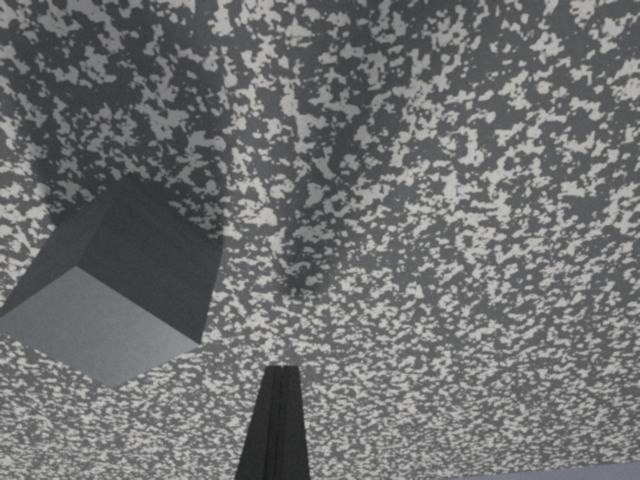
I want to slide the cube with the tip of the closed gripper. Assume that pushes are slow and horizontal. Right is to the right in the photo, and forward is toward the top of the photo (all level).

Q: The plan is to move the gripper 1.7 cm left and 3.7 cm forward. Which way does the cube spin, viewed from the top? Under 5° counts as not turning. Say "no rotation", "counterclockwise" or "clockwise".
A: counterclockwise
